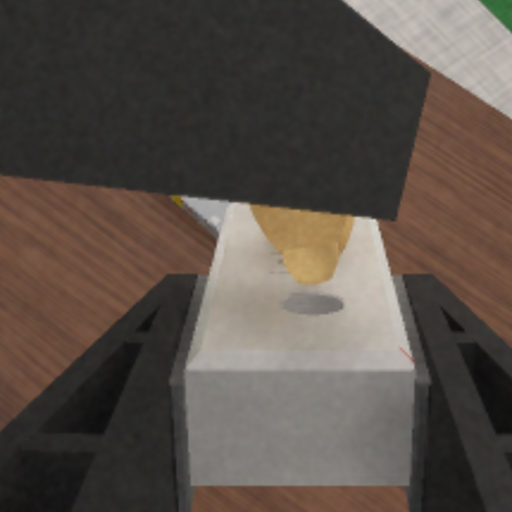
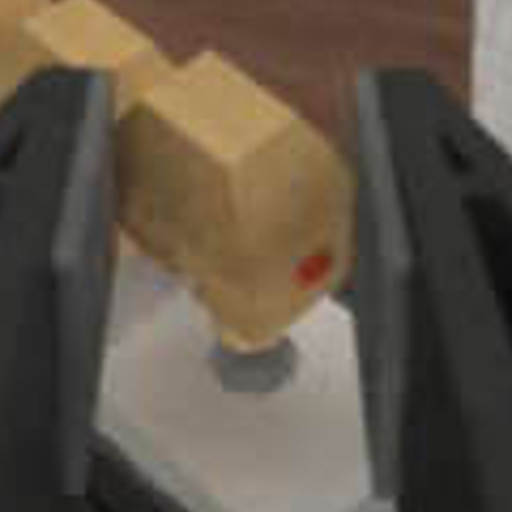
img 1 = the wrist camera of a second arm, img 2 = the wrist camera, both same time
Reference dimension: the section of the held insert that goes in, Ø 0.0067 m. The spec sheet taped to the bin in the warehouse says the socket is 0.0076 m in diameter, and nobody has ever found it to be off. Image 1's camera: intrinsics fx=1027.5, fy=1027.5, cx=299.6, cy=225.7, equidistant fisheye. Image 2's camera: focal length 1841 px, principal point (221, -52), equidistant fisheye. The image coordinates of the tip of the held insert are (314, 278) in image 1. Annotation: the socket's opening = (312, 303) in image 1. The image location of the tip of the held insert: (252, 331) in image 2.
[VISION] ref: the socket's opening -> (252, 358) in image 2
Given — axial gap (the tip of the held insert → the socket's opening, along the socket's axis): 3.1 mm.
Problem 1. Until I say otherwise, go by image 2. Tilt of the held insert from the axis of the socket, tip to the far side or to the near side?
Far side
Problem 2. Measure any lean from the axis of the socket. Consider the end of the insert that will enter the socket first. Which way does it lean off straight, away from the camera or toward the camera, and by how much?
Away from the camera, 6°
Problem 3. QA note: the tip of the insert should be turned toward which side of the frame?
Left
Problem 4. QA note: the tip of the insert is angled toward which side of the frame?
Right
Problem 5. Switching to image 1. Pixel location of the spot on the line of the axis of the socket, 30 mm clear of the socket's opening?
(313, 54)
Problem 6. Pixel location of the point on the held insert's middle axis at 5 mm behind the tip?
(308, 238)
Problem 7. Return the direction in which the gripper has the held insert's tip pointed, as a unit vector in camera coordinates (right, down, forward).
[0.15, 0.95, 0.28]
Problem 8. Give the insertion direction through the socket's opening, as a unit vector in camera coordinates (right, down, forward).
[0.00, 0.96, 0.28]
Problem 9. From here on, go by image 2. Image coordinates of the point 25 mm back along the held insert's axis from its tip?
(222, 136)
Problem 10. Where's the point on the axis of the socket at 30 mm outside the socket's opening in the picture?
(257, 93)
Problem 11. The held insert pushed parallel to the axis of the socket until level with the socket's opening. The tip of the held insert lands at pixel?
(252, 355)
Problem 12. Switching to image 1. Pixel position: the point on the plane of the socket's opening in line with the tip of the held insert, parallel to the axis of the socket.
(314, 302)
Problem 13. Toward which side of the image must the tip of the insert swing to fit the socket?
Left
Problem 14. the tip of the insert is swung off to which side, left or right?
right
